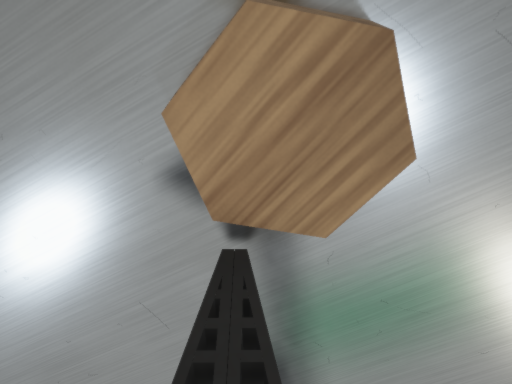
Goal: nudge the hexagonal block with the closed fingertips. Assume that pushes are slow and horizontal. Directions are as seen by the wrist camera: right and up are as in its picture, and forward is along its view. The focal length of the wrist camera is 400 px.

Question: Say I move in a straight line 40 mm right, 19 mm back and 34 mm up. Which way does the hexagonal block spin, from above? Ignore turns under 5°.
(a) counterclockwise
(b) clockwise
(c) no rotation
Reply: a
